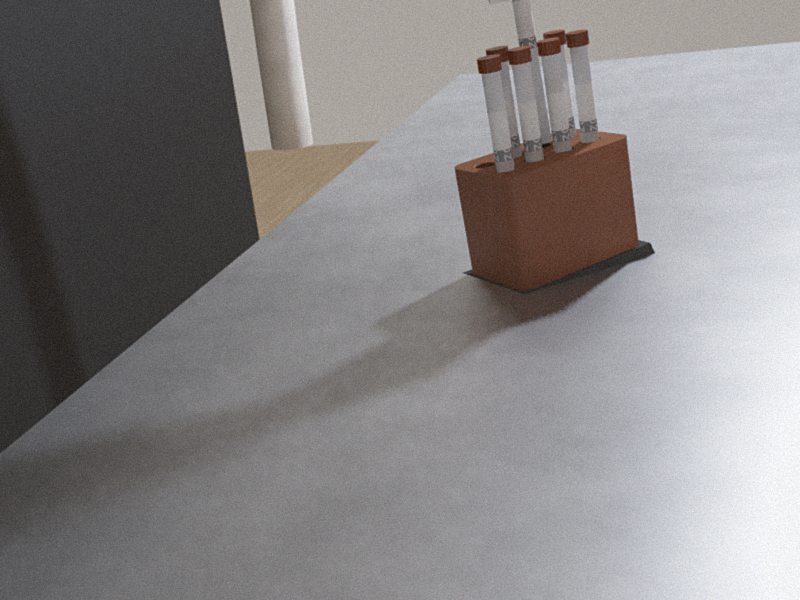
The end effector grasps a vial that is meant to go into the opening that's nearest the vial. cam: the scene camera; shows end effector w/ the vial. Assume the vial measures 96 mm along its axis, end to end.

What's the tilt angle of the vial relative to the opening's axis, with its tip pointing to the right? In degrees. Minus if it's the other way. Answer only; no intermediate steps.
1
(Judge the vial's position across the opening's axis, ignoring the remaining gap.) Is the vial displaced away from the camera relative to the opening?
Yes
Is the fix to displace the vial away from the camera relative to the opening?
No
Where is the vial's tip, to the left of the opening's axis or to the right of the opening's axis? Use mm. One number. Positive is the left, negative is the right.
-1.5
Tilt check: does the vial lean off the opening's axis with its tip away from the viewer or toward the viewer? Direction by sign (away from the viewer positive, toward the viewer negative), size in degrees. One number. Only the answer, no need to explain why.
-3
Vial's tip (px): (543, 142)
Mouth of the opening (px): (540, 146)
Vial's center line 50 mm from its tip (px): (527, 43)
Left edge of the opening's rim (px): (531, 147)
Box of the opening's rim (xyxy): [531, 143, 550, 148]
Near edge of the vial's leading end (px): (543, 143)
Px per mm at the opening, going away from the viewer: 0.5
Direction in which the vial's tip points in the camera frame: [0.19, 0.93, 0.30]
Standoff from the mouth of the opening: 0.4 mm
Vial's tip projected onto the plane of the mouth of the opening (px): (543, 143)
